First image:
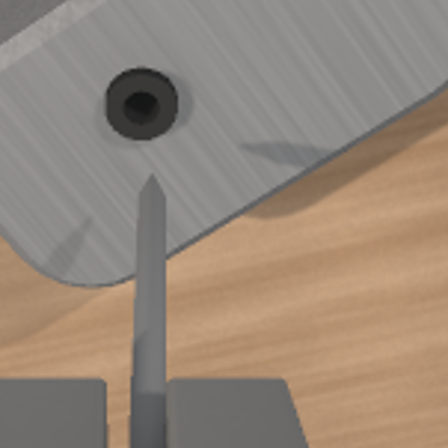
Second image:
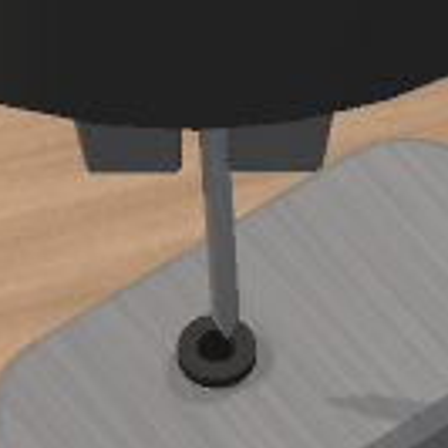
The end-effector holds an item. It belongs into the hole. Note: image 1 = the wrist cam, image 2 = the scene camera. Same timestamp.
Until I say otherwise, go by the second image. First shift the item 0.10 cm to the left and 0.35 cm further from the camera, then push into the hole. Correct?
Yes. It's already straight, so go ahead.
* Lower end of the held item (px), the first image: [152, 175]
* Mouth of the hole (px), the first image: [141, 108]
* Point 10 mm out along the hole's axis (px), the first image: [141, 160]
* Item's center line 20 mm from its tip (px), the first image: [149, 317]
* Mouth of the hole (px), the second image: [216, 346]
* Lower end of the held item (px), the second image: [227, 336]
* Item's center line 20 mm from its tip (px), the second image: [218, 211]
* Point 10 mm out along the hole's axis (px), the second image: [215, 284]
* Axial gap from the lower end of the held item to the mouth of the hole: 0.67 cm
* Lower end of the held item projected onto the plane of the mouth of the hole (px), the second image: [228, 377]
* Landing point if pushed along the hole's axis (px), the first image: [151, 139]
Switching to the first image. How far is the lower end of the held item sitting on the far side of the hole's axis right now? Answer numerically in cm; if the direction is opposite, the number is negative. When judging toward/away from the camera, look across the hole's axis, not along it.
0.35
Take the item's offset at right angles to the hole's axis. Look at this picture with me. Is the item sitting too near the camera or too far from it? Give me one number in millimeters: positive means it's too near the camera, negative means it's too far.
-3.5 mm
